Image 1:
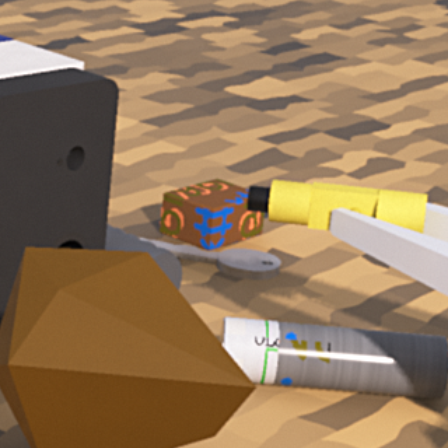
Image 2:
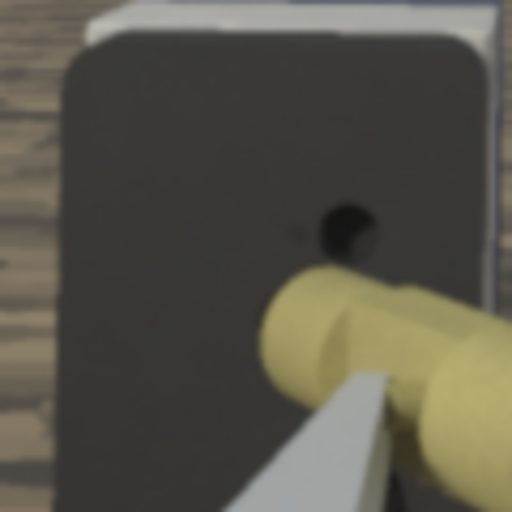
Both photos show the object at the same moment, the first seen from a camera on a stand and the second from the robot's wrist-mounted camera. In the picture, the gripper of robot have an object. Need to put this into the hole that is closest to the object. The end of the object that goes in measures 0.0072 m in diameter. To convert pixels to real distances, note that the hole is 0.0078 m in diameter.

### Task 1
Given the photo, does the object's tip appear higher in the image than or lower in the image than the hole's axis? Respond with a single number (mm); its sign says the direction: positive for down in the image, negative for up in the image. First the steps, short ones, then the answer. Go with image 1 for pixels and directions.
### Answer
Tip at x=248, y=197, hole at x=75, y=158
Gap along the axis ≈ 66.3 mm
Pushed straight in, it lands at x=80, y=137
Its miss has a component of 21.2 px up in the image
Scale that way ≈ 3.33 px/mm
Offset = 21.2 / 3.33 = 6.4 mm
=> -6.4
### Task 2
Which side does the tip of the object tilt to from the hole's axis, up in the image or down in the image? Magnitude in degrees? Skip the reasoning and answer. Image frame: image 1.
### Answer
Down, 13°
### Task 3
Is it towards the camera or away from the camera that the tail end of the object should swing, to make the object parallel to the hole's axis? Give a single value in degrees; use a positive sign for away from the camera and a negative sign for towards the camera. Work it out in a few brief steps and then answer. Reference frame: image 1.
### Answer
If it were straight, the object would be seen about 54° from end-on
It's seen about 84° from end-on
Its tail end leans 84 - 54 = 30° away from the camera, so its tip points towards the camera
=> -30
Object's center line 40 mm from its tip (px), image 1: x=393, y=214
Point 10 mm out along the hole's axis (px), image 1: x=99, y=167
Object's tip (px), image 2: x=291, y=320
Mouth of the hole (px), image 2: x=348, y=234
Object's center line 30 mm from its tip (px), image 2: x=458, y=397
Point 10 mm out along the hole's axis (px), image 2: x=340, y=252
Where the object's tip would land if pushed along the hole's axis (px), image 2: x=359, y=183
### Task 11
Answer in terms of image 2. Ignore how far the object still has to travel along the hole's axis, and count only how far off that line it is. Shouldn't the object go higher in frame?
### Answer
No
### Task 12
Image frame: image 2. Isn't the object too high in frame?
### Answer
Yes
